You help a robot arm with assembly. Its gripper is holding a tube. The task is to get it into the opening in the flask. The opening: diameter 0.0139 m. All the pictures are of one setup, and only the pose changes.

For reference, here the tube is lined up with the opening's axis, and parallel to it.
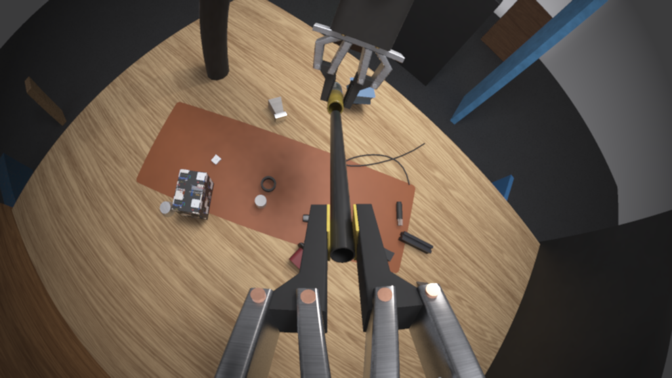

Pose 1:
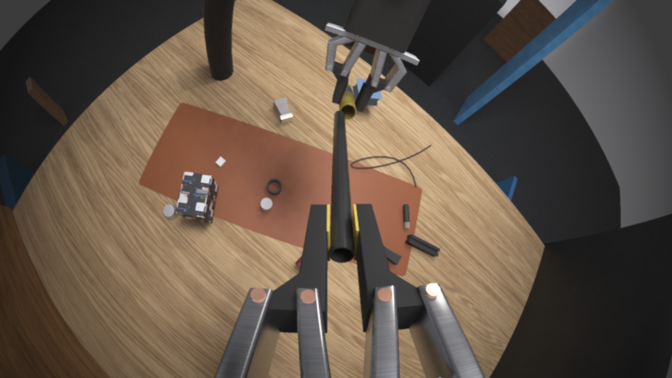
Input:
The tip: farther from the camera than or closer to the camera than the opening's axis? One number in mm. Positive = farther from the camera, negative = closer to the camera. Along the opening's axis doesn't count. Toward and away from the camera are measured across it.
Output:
-1.3
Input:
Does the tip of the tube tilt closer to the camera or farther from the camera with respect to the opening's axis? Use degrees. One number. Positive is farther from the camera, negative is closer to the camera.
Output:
+0.1
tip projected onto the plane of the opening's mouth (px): (339, 111)
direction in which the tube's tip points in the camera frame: [0.00, -0.58, 0.81]

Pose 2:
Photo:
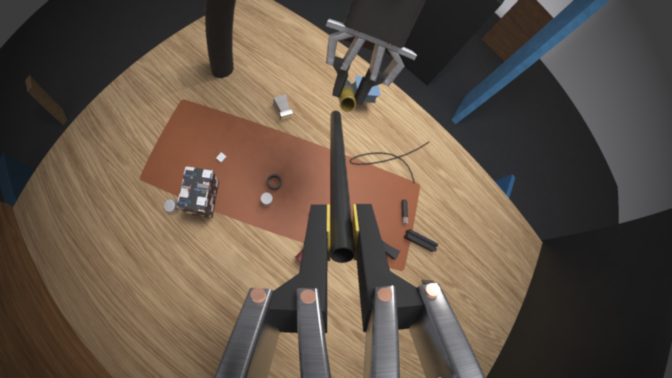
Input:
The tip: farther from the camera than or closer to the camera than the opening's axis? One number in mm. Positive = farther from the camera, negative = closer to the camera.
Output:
+2.2
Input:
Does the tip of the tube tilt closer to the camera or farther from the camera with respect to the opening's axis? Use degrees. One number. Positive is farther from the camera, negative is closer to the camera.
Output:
0.0
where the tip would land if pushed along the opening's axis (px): (335, 107)
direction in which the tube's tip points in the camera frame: [-0.02, -0.58, 0.81]

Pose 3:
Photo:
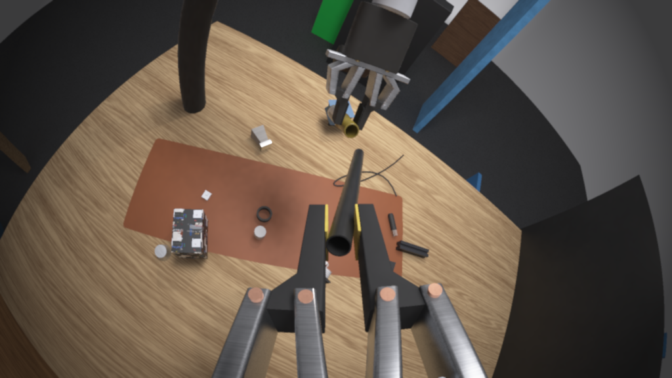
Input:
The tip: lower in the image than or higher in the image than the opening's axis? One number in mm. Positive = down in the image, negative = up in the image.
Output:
+13.5
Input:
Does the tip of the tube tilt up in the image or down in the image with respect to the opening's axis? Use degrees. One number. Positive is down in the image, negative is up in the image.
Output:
+9.9
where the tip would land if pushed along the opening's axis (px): (350, 142)
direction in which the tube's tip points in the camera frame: [0.13, -0.35, 0.93]

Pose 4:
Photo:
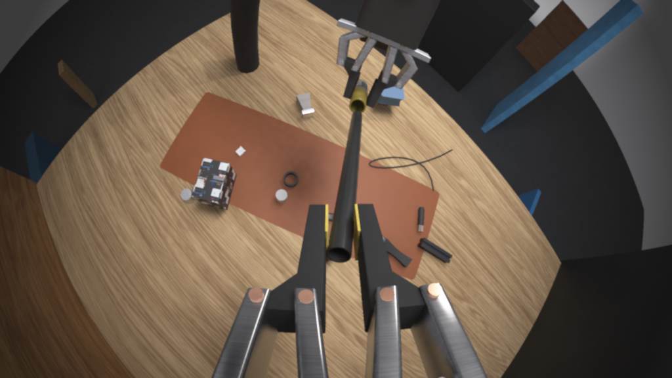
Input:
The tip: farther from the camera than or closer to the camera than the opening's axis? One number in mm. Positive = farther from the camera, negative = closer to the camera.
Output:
+4.1
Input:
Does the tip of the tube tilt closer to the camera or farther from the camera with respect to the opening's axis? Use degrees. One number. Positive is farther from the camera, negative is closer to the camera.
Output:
0.0
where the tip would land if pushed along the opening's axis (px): (357, 110)
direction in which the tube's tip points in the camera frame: [0.11, -0.58, 0.81]

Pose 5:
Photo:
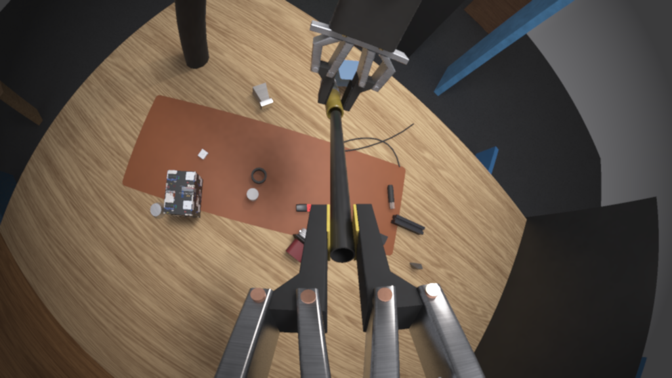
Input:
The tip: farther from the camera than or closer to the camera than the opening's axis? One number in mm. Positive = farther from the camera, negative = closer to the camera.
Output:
-0.5
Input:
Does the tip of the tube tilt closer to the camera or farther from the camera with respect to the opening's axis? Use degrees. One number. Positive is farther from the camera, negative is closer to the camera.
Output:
+7.8
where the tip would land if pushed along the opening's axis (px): (335, 113)
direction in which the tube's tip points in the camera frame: [-0.02, -0.58, 0.81]
